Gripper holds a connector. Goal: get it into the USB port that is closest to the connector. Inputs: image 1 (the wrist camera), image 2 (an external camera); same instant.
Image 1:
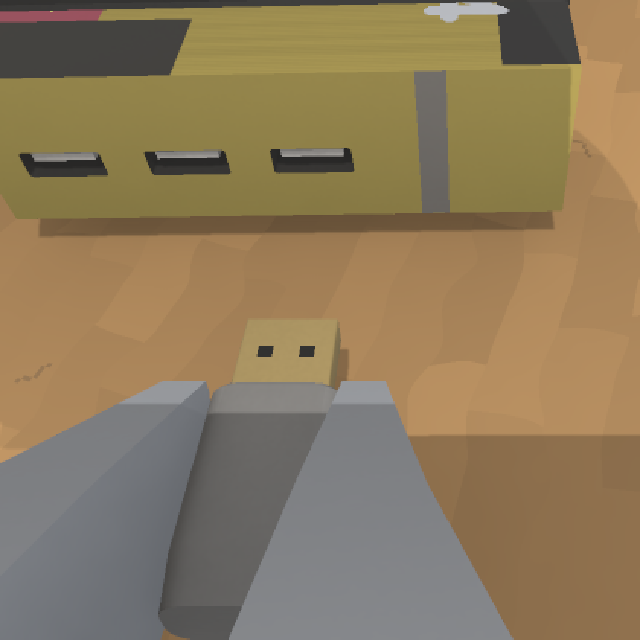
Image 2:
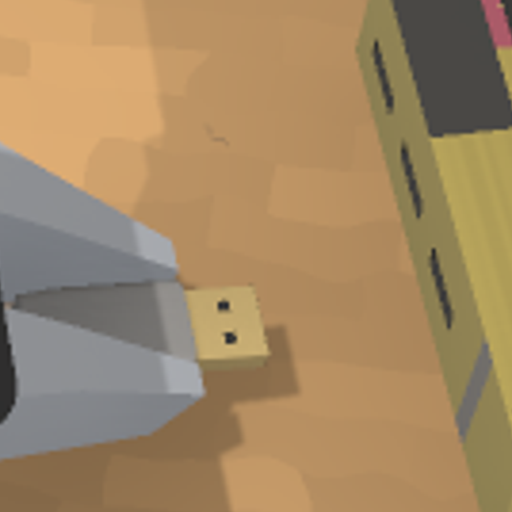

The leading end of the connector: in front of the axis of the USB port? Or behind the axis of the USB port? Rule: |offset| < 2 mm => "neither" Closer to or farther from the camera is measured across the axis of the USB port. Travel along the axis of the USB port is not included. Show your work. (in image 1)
Image 1: tip at (295, 329), USB port at (312, 160)
Image 2: tip at (259, 325), USB port at (441, 288)
Let g be the gap along the axis, d the offset away from image 1's camera, and s the offset to the right in image 1
s ≈ 1.4 mm
In image 1 it looks 22.5 mm out along the axis: 0.68 g + 0.73 d - 0.01 s = 22.5
In image 2 it looks 28.6 mm out along the axis: 0.97 g + 0.24 d - 0.05 s = 28.6
Solving: g = 28.5 mm, d = 4.3 mm
=> Behind
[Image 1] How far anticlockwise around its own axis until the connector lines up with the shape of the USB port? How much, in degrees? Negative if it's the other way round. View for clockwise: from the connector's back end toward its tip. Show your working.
Across its tip, its midline runs from (250, 329) to (340, 329)
Matched to the USB port, that would run from (250, 329) to (339, 328)
So it's rolled about 1° clockwise
=> +1
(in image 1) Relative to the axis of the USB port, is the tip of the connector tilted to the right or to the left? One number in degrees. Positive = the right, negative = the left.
+2
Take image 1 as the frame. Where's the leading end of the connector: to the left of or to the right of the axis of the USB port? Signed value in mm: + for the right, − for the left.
+1.4
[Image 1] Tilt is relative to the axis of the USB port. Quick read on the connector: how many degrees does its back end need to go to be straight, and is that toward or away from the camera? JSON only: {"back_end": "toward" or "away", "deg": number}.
{"back_end": "away", "deg": 6}
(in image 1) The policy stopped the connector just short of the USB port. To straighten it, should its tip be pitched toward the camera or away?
Its tip should be pitched toward the camera.
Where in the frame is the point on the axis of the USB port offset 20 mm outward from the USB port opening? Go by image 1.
(295, 259)
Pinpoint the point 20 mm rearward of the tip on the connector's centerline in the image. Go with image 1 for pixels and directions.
(269, 460)
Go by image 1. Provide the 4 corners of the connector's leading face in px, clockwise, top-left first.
(247, 317), (338, 317), (341, 340), (252, 340)
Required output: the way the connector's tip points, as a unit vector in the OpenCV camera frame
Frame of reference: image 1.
[0.00, -0.67, 0.75]
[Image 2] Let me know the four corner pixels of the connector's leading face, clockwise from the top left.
(254, 284), (270, 354), (263, 367), (248, 297)
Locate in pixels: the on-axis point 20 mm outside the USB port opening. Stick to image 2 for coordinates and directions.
(316, 304)
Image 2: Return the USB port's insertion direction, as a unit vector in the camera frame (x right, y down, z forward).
[0.99, -0.10, 0.13]
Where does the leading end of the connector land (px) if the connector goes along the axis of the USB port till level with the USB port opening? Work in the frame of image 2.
(437, 303)
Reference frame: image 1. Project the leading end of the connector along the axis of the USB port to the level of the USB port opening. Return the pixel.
(318, 181)
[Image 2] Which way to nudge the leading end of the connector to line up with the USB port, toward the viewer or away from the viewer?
Toward
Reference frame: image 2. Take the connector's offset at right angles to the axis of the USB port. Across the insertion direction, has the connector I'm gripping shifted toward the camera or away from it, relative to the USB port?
It has shifted away from the camera.
